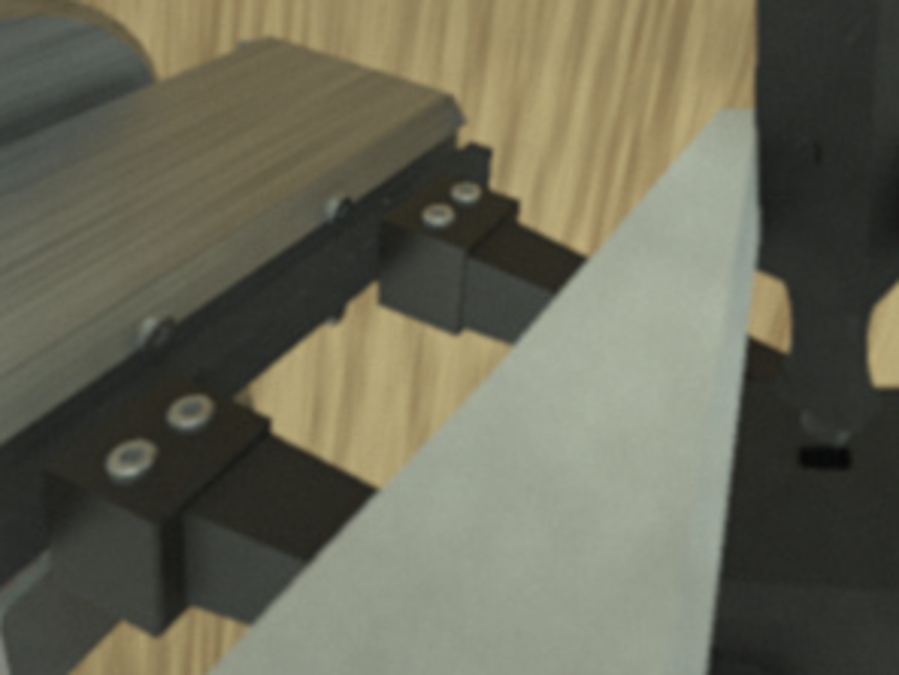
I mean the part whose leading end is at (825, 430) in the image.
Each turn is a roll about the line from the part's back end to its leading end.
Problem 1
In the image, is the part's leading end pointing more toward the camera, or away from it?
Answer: away

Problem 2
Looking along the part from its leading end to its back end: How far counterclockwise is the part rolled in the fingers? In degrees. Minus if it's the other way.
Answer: 32

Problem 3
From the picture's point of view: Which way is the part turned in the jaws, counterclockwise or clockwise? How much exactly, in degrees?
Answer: clockwise, 32°

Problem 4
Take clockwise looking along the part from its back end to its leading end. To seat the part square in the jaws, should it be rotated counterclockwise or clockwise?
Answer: counterclockwise
